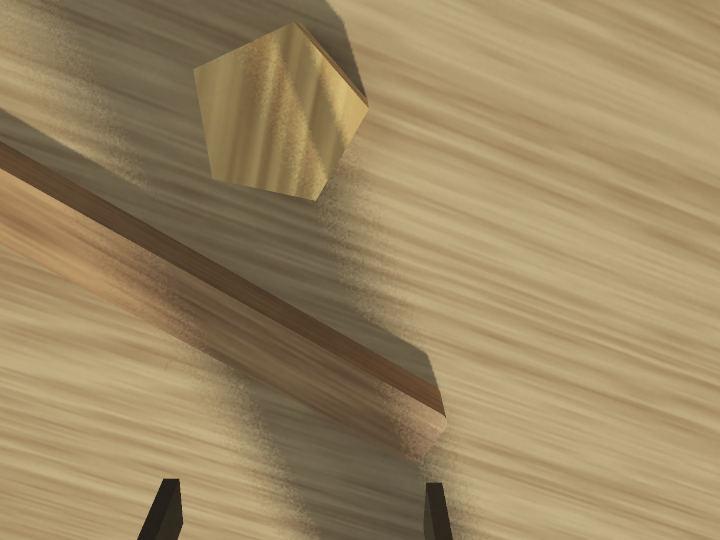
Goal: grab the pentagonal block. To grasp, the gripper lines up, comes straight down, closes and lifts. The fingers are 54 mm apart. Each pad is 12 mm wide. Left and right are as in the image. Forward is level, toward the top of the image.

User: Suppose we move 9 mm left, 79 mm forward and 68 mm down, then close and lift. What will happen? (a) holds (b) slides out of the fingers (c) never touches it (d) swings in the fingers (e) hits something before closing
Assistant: a
